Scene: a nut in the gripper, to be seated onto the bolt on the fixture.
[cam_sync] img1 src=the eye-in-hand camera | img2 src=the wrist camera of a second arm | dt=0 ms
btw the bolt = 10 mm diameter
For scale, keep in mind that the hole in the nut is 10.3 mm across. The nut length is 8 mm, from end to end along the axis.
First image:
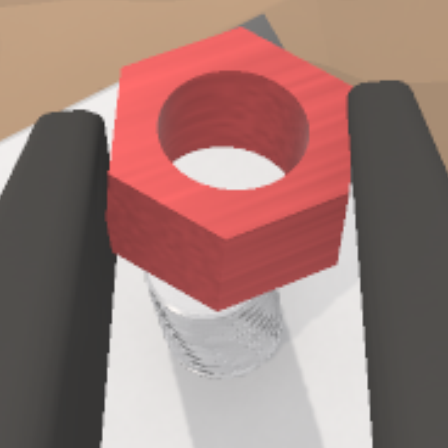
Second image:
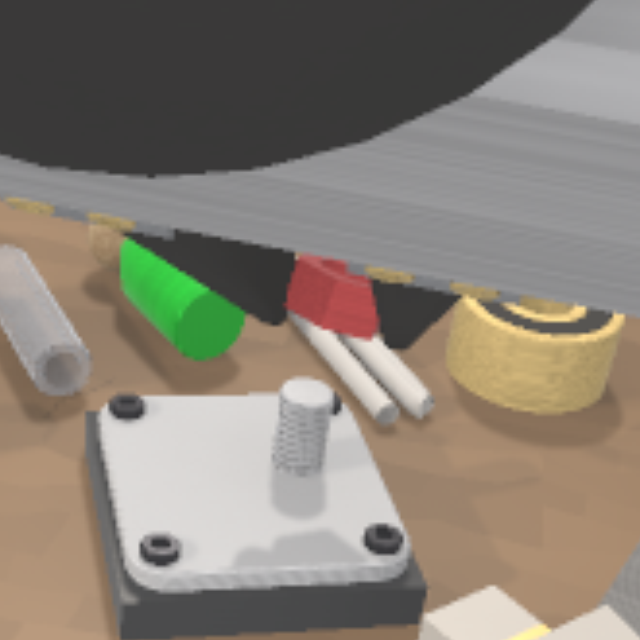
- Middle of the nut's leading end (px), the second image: [332, 318]
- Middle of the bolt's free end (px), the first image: [206, 258]
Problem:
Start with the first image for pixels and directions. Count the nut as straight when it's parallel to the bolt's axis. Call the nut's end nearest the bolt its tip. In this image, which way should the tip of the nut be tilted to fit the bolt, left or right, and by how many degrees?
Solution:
Right, 12 degrees
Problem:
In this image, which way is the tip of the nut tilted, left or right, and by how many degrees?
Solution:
Left, 12 degrees
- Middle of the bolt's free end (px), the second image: [307, 391]
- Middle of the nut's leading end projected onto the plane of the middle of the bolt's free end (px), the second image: [319, 401]
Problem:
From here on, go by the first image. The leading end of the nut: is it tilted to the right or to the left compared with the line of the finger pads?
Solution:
Left
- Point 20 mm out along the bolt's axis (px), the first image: [179, 156]
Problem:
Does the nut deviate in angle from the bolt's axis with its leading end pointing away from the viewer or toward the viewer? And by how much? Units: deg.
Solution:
Toward, 13°
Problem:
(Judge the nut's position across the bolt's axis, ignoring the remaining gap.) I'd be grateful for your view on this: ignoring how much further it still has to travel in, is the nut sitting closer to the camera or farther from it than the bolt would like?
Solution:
closer
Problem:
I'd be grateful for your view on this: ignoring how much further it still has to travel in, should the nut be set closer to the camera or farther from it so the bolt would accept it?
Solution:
farther
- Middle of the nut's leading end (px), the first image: [225, 204]
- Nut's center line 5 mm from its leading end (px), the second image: [342, 291]
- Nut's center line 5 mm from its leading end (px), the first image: [230, 160]
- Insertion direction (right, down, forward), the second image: [-0.11, 0.77, 0.63]
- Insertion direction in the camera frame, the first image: [0.00, 0.49, 0.87]
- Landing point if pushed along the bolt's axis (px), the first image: [243, 284]
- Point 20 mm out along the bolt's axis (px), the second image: [321, 289]
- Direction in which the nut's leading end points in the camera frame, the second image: [-0.32, 0.85, 0.42]
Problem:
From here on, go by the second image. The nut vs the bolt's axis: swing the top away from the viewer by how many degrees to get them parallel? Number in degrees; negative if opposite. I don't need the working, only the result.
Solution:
-14
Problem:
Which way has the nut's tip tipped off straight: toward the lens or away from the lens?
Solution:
Toward the lens, by 14°.
